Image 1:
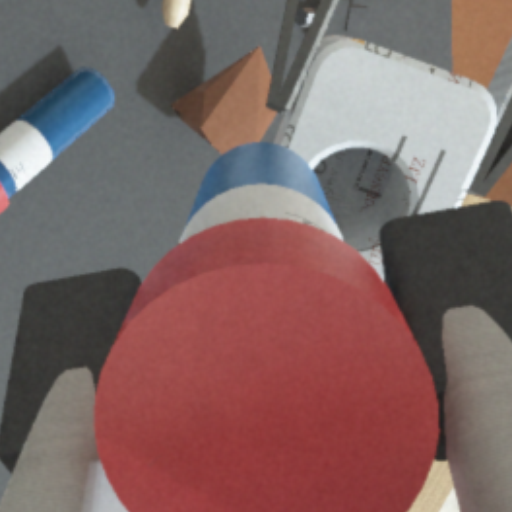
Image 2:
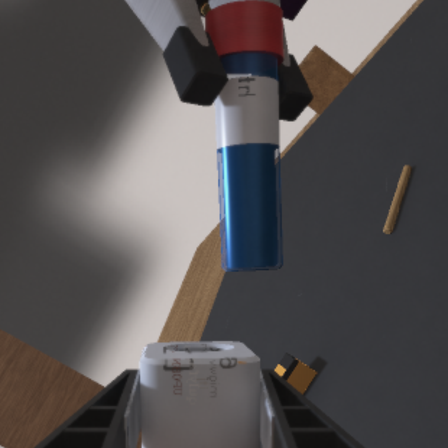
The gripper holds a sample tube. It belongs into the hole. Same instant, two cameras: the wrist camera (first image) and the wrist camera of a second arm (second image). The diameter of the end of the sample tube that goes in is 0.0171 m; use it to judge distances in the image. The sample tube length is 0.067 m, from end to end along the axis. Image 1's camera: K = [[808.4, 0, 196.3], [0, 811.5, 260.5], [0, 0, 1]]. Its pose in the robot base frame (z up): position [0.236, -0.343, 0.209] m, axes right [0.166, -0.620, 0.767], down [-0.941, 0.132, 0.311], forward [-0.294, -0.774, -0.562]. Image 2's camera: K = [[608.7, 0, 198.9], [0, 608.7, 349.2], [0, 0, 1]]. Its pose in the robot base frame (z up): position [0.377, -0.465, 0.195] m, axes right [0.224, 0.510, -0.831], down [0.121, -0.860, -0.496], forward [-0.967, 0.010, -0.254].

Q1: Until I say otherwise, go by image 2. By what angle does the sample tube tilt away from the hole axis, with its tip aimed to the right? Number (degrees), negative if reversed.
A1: 2.2

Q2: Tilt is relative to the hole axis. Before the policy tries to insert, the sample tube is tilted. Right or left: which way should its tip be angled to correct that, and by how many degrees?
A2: Left, 2.2 degrees

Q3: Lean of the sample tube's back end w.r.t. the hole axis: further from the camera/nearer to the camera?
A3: Nearer

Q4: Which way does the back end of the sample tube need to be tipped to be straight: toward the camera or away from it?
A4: The back end needs to be tipped away from the camera.

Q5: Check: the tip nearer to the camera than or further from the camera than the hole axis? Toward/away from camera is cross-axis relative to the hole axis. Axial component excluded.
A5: Further

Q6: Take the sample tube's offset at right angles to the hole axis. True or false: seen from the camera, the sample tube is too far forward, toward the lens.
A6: False

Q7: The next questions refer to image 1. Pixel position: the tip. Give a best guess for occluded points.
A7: (259, 202)

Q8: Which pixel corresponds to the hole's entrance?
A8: (356, 202)

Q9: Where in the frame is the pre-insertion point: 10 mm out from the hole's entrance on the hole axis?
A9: (360, 215)

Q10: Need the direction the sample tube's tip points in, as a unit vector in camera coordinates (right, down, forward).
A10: [0.07, -0.27, 0.96]

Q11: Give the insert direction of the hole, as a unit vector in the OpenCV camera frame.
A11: [0.12, -0.28, 0.95]

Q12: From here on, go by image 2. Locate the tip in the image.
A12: (252, 270)

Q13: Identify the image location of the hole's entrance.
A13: (198, 347)

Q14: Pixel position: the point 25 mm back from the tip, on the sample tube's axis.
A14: (249, 178)

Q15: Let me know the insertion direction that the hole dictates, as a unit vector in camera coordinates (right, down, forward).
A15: [0.01, 0.99, 0.13]

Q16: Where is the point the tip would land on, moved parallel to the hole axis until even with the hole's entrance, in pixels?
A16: (252, 345)

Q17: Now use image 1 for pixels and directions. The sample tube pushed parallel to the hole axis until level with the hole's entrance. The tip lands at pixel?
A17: (265, 175)

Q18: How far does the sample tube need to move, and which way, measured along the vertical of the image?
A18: 4.1 mm toward the bottom

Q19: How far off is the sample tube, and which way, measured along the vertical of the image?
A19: 4.1 mm toward the top
